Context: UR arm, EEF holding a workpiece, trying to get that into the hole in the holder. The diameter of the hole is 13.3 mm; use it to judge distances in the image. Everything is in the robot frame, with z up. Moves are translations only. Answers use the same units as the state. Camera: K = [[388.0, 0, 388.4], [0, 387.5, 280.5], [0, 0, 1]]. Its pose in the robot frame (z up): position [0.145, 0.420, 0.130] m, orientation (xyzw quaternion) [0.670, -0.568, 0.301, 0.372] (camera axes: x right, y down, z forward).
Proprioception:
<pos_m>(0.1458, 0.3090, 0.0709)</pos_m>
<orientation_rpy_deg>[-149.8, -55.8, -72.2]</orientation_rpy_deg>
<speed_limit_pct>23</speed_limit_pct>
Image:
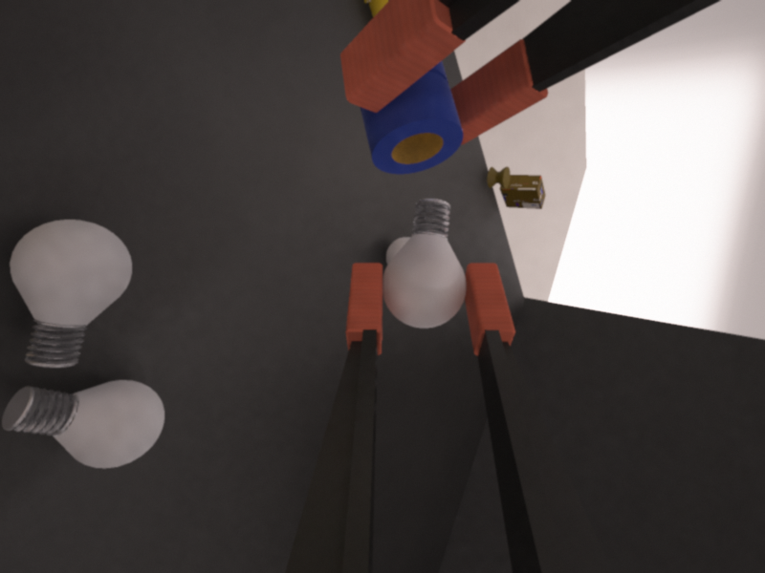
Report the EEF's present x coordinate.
0.1458 m
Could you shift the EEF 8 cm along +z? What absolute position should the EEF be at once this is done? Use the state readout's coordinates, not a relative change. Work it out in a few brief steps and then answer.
Now at (0.1458, 0.3090, 0.0709)
Move by (0.0000, 0.0000, 0.0800)
x: 0.1458 + 0.0000 = 0.1458
y: 0.3090 + 0.0000 = 0.3090
z: 0.0709 + 0.0800 = 0.1509
Answer: (0.1458, 0.3090, 0.1509)
